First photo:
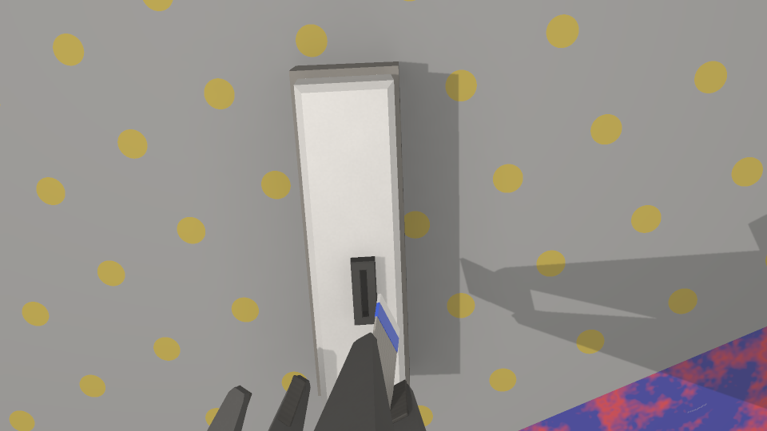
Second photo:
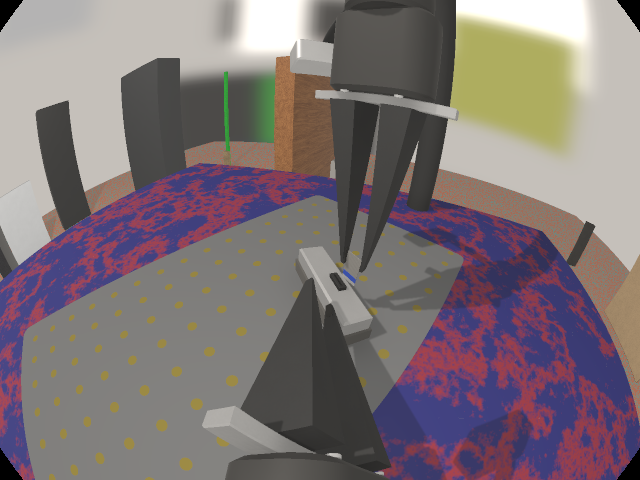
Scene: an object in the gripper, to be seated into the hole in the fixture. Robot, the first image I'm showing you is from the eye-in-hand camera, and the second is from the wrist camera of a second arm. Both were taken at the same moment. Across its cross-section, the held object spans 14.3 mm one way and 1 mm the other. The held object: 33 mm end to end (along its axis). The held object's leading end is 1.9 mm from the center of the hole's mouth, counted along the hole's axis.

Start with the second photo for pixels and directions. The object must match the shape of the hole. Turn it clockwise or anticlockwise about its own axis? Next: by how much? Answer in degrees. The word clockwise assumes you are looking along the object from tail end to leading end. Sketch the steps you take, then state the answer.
Across its leading end, its midline runs from [342, 275] to [353, 285]
Matched to the hole, that would run from [344, 274] to [351, 287]
So it's rolled about 20° anticlockwise
=> Clockwise, 20 degrees

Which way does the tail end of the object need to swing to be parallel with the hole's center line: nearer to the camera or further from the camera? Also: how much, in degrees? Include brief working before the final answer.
Leading end at [348, 280]
30 mm back along its center line: [354, 258]
If it were straight, that would be at [355, 252]
The difference has a component of 5.2 px nearer to the camera
At about 0.68 px/mm, that's 5.2 / 0.68 = 7.6 mm
Its tail end leans asin(7.6 / 30) = 15° that way, so its leading end points further from the camera
=> Further, 15 degrees

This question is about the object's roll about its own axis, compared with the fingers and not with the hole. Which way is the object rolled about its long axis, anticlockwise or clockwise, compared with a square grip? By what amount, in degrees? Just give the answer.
Clockwise, 10 degrees

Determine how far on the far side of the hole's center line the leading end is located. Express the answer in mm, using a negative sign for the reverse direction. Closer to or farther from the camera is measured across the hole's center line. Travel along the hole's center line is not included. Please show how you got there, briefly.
The second photo: leading end at [348, 280], hole at [338, 279]
The first photo: leading end at [389, 311], hole at [364, 294]
Let g be the gap along the axis, d the offset away from the second photo's camera, and s the offset to the right in the second photo
s ≈ 8.7 mm
In the second photo it looks 1.1 mm out along the axis: 0.78 g + 0.63 d - 0.02 s = 1.1
In the first photo it looks 5.6 mm out along the axis: 0.44 g - 0.74 d + 0.52 s = 5.6
Solving: g = 1.9 mm, d = -0.3 mm
=> -0.3

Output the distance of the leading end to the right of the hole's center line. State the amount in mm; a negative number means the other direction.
8.7
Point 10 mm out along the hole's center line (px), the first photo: [365, 309]
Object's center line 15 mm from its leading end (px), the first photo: [384, 347]
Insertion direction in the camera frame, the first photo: [-0.05, -0.32, 0.94]
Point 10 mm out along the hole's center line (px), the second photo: [340, 270]
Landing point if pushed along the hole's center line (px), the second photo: [347, 282]
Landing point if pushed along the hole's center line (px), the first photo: [388, 309]
